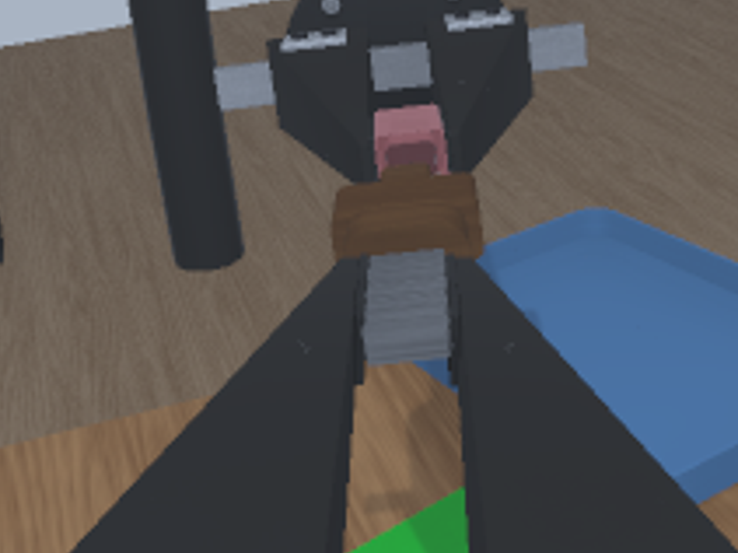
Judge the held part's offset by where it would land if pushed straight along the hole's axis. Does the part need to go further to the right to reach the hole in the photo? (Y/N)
Y
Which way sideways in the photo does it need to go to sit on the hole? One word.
right
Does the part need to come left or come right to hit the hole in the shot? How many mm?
Right, 1.6 mm
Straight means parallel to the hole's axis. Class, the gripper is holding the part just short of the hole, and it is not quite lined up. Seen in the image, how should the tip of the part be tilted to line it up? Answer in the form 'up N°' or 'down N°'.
down 4°
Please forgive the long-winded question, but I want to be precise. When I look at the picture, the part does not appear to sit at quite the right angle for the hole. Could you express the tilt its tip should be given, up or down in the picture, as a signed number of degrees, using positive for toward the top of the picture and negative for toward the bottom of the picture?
-4°
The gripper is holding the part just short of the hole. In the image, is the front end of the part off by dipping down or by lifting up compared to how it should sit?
up
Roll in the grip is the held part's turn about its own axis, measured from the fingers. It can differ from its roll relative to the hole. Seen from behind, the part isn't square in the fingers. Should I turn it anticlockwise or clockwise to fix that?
clockwise
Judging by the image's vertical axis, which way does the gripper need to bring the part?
Down
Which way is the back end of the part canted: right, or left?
It's canted left.
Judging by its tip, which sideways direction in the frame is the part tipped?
Right
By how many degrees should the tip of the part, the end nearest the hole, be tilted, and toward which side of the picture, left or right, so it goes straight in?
2° to the left
